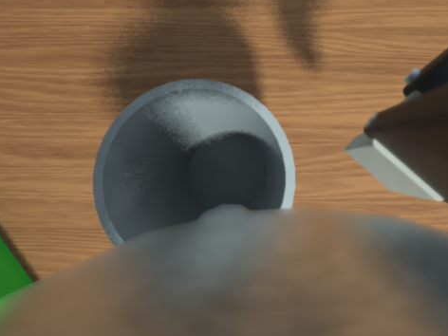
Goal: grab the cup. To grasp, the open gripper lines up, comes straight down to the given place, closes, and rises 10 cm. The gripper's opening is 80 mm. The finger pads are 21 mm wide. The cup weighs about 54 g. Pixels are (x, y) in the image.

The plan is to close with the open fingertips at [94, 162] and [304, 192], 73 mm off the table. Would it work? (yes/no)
yes
